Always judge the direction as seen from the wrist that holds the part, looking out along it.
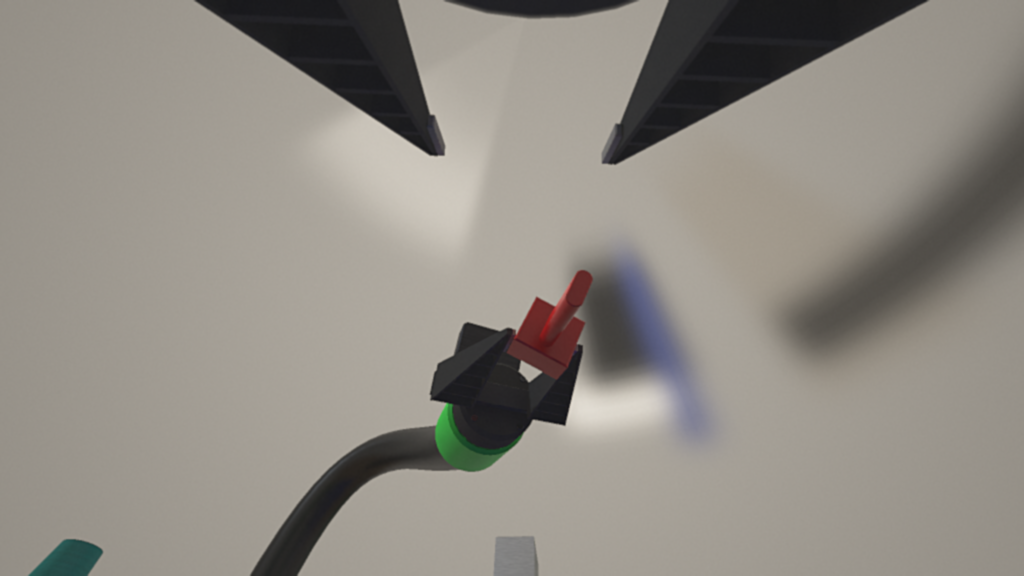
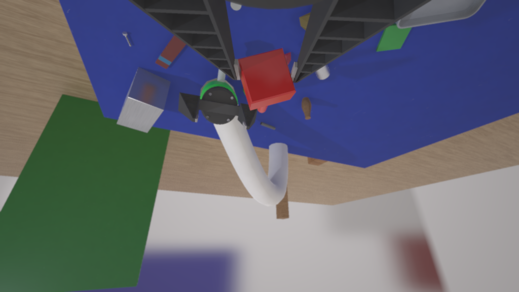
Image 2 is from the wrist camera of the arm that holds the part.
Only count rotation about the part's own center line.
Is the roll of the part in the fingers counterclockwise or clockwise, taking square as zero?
Counterclockwise
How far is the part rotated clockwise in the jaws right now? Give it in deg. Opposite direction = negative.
-20
